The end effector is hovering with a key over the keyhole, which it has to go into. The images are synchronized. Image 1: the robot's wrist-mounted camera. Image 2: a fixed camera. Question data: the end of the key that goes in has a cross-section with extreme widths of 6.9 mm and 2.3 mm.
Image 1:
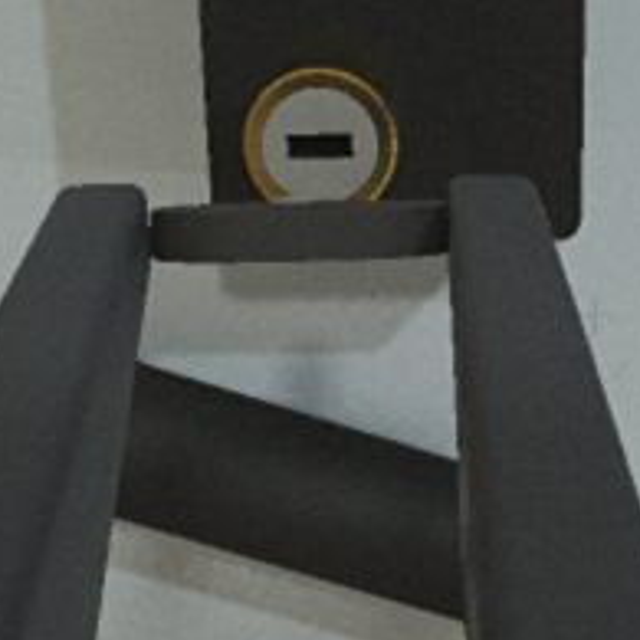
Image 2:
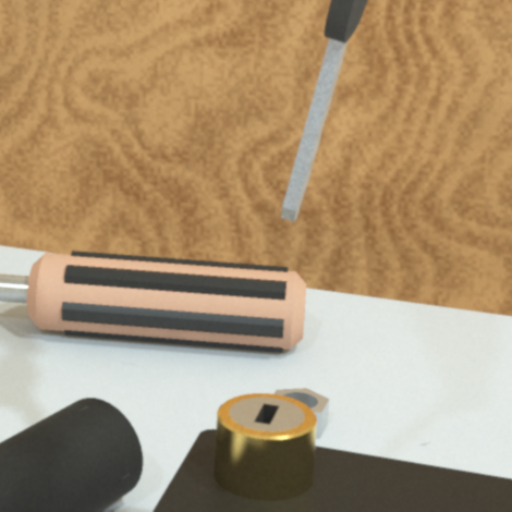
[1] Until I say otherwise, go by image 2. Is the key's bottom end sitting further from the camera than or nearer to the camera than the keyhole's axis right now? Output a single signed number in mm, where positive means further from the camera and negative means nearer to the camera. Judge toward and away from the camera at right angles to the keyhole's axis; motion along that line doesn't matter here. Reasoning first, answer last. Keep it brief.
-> Image 2: tip at (289, 217), keyhole at (266, 414)
Image 1: tip at (308, 208), keyhole at (320, 146)
Let g be the gap along the axis, d the offset away from image 2's camera, and s the offset to the right in image 2
s ≈ 1.8 mm
In image 2 it looks 31.7 mm out along the axis: 0.9 g + 0.44 d = 31.7
In image 1 it looks 0.5 mm across the axis (right is positive): -0.88 d - 0.47 s = 0.5
Solving: g = 36.0 mm, d = -1.5 mm
Answer: -1.5
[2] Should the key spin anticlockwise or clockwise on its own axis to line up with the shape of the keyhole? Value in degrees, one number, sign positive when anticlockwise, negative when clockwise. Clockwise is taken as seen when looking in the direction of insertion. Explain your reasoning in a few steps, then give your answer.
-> Across its tip, its midline runs from (282, 215) to (295, 219)
Matched to the keyhole, that would run from (282, 215) to (295, 219)
So it's rolled about 0°
Answer: 0
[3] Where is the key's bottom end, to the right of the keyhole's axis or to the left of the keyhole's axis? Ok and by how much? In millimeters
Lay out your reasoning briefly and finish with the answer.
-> Tip at (289, 217), keyhole at (266, 414)
Gap along the axis ≈ 36.1 mm
Pushed straight in, it lands at (277, 419)
Its miss has a component of 10.9 px to the right
Scale that way ≈ 5.9 px/mm
Offset = 10.9 / 5.9 = 1.8 mm
Answer: 1.8 mm right
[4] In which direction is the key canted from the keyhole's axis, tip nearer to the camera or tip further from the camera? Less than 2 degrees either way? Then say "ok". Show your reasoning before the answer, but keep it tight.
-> If it were straight, the key would be seen about 71° from end-on
It's seen about 66° from end-on
Its tail end leans 71 - 66 = 5° nearer to the camera, so its tip points further from the camera
Answer: further
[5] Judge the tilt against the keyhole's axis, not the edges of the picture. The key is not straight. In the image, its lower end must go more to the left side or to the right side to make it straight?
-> right
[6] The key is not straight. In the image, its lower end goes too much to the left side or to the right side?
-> left
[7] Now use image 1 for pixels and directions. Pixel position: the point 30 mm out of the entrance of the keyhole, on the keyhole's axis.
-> (301, 213)
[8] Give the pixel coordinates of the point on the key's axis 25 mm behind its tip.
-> (304, 218)
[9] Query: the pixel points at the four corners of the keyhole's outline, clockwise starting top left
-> (286, 134), (353, 133), (353, 158), (287, 159)
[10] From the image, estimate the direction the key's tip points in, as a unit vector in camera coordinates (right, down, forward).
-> [-0.03, -0.18, 0.98]
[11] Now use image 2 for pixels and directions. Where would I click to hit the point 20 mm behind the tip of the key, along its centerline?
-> (320, 106)
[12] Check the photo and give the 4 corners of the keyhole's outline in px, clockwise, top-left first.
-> (263, 403), (279, 406), (270, 424), (253, 422)
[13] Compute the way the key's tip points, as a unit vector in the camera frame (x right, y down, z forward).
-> [-0.21, 0.90, 0.37]
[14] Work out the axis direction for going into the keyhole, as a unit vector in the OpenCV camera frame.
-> [-0.03, 0.96, 0.26]
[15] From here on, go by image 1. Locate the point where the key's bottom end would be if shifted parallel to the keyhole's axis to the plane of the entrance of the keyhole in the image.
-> (329, 127)
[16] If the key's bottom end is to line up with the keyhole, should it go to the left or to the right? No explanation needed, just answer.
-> left
